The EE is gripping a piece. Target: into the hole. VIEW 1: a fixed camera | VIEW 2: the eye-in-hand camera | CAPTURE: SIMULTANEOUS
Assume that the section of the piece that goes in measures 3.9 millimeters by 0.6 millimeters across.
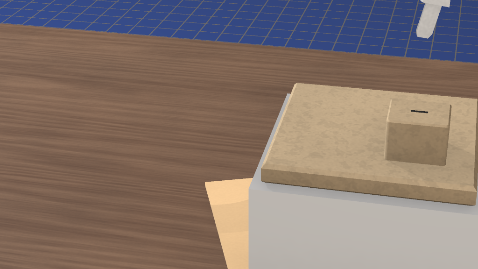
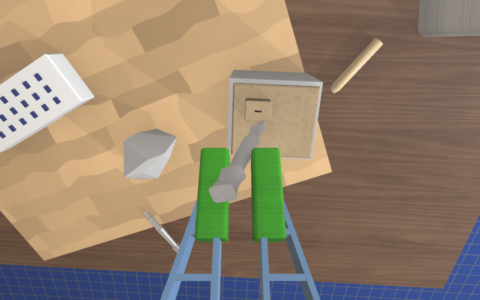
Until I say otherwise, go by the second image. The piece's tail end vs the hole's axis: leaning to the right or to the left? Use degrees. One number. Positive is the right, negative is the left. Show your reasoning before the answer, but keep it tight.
Leading end at [261, 121]
50 mm back along its center line: [233, 172]
If it were straight, that would be at [270, 155]
The difference has a component of 36.5 px to the left
At about 3.17 px/mm, that's 36.5 / 3.17 = 11.5 mm
Its tail end leans asin(11.5 / 50) = 13° that way, so its leading end points to the right
=> -13
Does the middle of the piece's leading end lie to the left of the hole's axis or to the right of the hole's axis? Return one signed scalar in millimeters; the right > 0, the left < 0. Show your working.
Leading end at [261, 121], hole at [258, 111]
Gap along the axis ≈ 18.9 mm
Pushed straight in, it lands at [259, 114]
Its miss has a component of 1.4 px to the right
Scale that way ≈ 1.78 px/mm
Offset = 1.4 / 1.78 = 0.8 mm
=> 0.8
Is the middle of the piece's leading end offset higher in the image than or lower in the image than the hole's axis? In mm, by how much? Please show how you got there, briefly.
Leading end at [261, 121], hole at [258, 111]
Gap along the axis ≈ 18.9 mm
Pushed straight in, it lands at [259, 114]
Its miss has a component of 2.6 px toward the bottom of the picture
Scale that way ≈ 1.77 px/mm
Offset = 2.6 / 1.77 = 1.5 mm
=> lower, 1.5 mm
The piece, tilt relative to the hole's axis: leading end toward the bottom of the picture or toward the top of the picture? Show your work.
Leading end at [261, 121]
50 mm back along its center line: [233, 172]
If it were straight, that would be at [270, 155]
The difference has a component of 19.7 px toward the bottom of the picture
At about 2.95 px/mm, that's 19.7 / 2.95 = 6.7 mm
Its tail end leans asin(6.7 / 50) = 8° that way, so its leading end points toward the top of the picture
=> up
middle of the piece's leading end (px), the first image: [422, 37]
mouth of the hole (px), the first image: [419, 111]
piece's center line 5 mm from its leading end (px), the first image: [429, 17]
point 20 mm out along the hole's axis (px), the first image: [426, 35]
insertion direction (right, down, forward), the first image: [0.02, 0.86, 0.51]
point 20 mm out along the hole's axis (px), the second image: [260, 118]
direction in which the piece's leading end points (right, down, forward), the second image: [0.25, -0.43, 0.87]
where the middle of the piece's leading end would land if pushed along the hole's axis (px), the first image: [416, 108]
